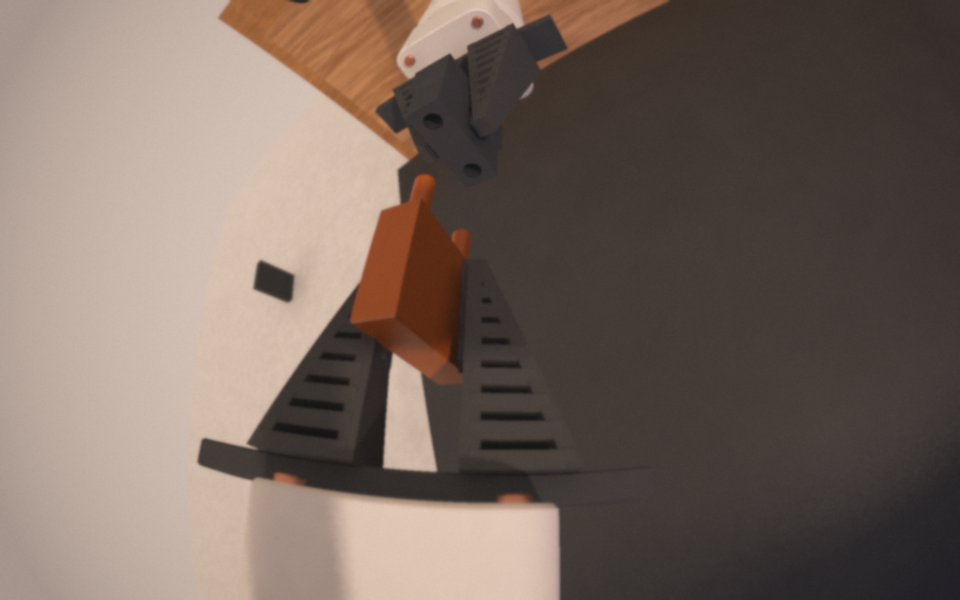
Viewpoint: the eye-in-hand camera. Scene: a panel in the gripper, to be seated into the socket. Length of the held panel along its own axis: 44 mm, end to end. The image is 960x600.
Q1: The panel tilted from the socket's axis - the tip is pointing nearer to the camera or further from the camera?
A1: Nearer
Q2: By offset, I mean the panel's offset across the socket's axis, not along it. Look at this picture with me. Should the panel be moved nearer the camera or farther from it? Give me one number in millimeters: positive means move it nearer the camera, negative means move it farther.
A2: +3.7 mm
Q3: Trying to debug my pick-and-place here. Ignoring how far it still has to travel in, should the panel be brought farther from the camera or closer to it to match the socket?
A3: Closer
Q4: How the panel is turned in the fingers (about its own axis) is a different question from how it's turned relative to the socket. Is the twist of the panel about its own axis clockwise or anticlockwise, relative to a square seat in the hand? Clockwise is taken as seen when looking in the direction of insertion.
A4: Anticlockwise
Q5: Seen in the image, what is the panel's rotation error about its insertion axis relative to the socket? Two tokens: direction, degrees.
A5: clockwise 8
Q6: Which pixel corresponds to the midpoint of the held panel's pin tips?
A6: (445, 209)
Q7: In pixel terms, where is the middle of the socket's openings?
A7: (453, 147)
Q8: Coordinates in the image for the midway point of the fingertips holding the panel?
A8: (432, 266)
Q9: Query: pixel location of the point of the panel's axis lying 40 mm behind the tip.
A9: (423, 340)
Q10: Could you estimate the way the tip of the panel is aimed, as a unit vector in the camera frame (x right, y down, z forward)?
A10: [0.07, -0.86, 0.51]
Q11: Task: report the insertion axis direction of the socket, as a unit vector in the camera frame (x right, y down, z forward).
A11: [0.03, -0.85, 0.53]
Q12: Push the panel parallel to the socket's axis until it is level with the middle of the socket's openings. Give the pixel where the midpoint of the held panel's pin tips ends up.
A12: (452, 156)
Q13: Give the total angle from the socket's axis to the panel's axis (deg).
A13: 2 degrees
